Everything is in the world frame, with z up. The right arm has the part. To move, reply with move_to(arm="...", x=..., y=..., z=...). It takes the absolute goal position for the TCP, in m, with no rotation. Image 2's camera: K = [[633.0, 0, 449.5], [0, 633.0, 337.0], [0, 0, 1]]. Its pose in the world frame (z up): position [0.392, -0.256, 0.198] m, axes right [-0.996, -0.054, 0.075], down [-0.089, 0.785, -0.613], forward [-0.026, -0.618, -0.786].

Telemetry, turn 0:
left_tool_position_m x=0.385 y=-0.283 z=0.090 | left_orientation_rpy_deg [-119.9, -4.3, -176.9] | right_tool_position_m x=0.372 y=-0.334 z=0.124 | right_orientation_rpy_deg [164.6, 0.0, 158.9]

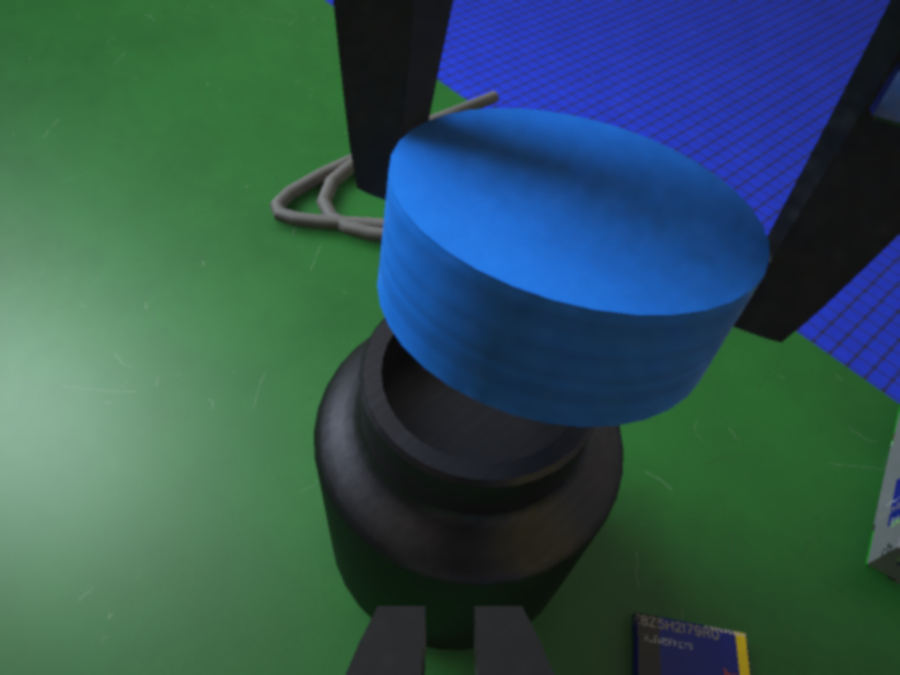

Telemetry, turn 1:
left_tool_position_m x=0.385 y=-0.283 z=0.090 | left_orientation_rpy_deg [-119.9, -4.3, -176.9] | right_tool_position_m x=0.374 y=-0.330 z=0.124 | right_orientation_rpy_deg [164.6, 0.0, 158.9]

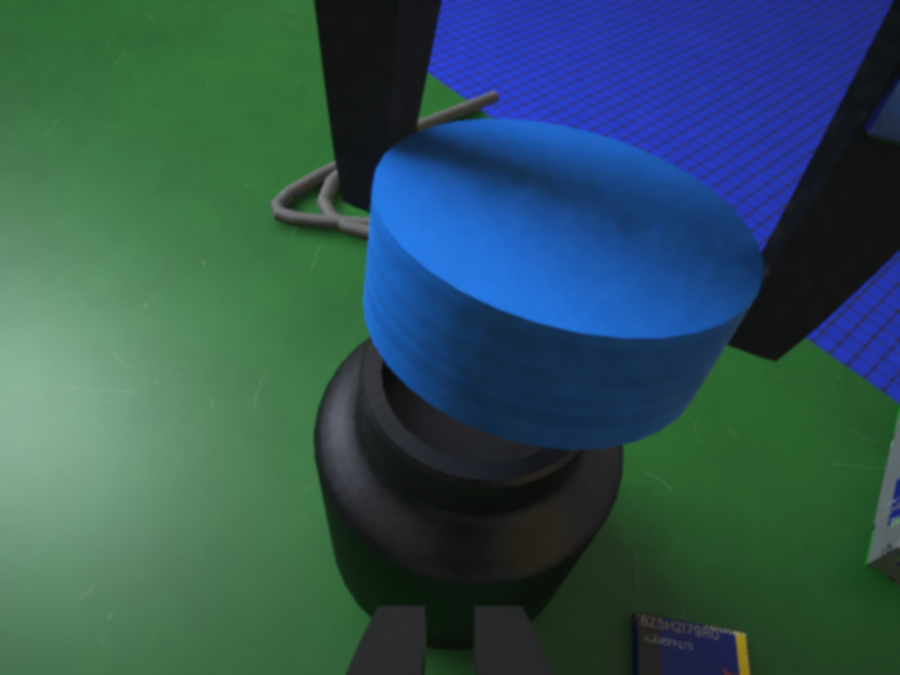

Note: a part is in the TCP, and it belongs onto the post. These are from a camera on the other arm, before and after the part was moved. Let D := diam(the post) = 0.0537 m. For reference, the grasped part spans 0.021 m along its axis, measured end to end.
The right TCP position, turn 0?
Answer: x=0.372 y=-0.334 z=0.124
